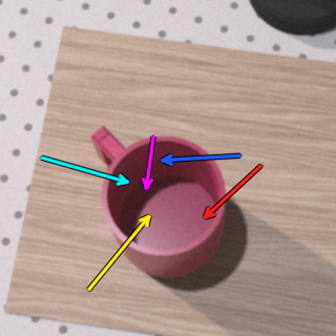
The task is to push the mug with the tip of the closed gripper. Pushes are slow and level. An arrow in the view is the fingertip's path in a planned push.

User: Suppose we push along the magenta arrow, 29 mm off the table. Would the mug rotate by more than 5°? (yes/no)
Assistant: yes
